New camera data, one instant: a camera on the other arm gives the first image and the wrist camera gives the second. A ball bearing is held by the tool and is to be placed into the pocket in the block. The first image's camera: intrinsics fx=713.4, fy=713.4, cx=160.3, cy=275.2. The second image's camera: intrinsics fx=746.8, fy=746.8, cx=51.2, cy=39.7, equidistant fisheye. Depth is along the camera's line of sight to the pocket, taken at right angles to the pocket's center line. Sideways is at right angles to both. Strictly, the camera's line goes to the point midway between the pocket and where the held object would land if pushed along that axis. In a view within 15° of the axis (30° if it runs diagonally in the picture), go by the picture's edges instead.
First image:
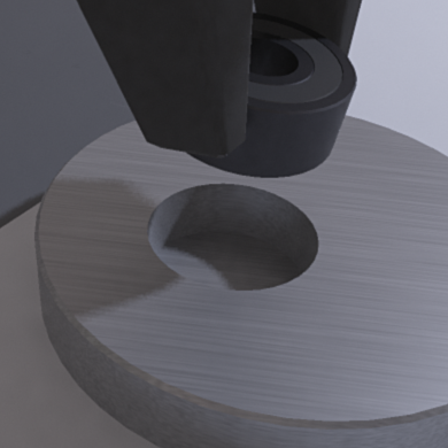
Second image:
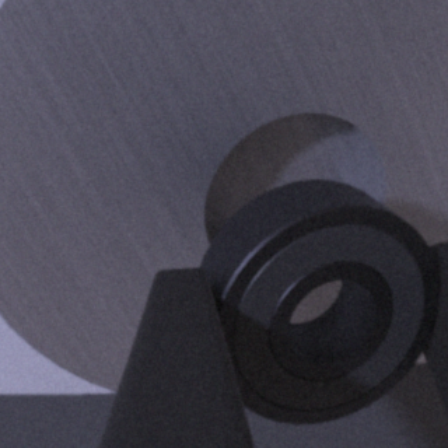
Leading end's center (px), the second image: x=302, y=285
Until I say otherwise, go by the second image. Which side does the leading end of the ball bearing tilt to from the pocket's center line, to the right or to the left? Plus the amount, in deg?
Left, 4°
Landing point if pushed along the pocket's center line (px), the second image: x=266, y=224
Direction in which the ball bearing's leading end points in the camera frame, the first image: [-0.14, 0.68, 0.72]
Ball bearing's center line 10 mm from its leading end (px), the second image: x=329, y=318
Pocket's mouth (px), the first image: x=232, y=232
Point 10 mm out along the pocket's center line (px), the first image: x=239, y=183
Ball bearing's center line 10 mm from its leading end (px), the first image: x=260, y=64
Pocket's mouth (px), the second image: x=298, y=205
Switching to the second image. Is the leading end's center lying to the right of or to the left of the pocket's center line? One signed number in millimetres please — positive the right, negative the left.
-5.6
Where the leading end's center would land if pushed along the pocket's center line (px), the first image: x=233, y=212
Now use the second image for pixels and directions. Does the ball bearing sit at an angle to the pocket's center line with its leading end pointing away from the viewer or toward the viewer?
Away
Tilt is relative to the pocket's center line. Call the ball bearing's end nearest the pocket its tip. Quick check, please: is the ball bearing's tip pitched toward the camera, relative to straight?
No
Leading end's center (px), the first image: x=245, y=120
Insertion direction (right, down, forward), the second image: [0.00, -0.21, 0.98]
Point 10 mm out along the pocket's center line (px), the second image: x=319, y=234
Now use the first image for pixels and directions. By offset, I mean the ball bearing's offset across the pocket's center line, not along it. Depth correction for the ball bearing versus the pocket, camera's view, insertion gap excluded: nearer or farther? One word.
nearer
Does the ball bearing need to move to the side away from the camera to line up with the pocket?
No
